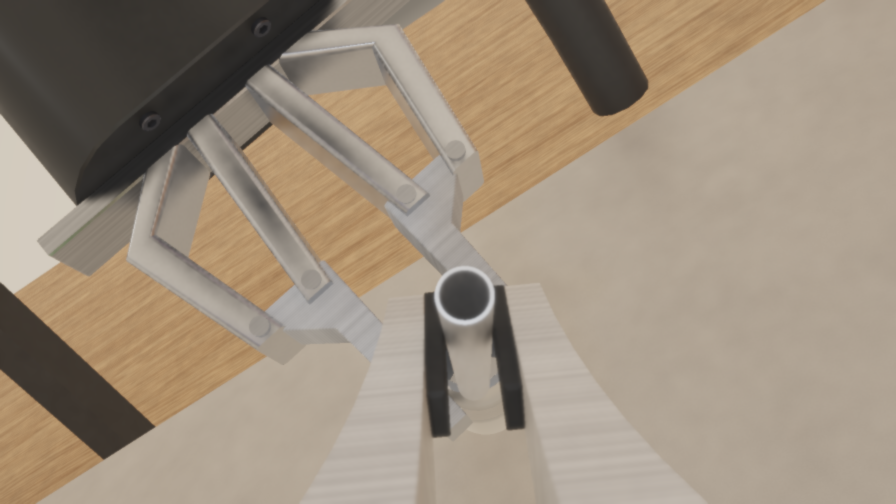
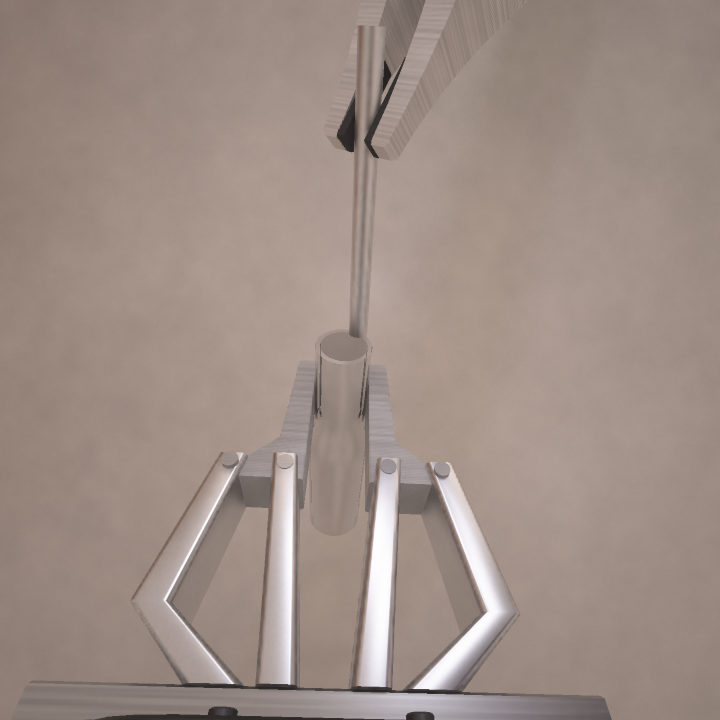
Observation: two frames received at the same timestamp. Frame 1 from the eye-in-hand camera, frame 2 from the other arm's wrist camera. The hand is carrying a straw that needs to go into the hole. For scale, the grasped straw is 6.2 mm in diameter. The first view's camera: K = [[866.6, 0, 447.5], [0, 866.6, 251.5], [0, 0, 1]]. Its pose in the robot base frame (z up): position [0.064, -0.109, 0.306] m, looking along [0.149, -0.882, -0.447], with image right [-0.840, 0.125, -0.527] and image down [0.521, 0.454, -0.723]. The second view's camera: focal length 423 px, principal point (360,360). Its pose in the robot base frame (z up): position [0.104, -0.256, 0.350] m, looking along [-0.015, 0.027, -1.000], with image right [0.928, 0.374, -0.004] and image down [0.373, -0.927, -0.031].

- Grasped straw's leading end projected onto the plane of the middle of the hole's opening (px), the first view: (473,384)
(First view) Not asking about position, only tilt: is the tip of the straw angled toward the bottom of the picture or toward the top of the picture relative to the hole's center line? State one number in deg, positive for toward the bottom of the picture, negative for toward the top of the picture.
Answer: 0
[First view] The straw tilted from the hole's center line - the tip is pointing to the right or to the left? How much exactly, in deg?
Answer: Left, 2°
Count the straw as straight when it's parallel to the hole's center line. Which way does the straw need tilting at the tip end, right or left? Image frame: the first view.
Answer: Right
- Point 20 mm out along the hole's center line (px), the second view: (347,291)
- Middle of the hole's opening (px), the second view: (343,345)
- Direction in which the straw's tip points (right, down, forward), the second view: [-0.04, 0.78, 0.62]
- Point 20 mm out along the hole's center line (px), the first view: (462,328)
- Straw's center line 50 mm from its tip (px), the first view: (469,341)
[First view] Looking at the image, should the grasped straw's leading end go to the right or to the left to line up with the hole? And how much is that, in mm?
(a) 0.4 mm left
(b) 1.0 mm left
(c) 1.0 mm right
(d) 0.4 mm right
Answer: b
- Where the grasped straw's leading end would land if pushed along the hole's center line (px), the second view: (357,335)
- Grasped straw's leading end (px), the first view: (473,384)
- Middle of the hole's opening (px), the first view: (468,346)
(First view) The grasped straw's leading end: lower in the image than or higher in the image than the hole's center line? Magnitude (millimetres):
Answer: Lower, 7.6 mm
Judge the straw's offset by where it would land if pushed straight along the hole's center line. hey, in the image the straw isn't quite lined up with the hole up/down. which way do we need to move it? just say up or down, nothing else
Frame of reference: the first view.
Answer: up
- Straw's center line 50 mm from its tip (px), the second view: (365,172)
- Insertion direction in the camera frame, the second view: [-0.07, 0.77, 0.63]
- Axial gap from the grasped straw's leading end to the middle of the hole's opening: 1.2 mm
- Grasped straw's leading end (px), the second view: (358,332)
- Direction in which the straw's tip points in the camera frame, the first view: [0.04, 0.26, 0.96]
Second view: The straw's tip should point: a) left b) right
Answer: a
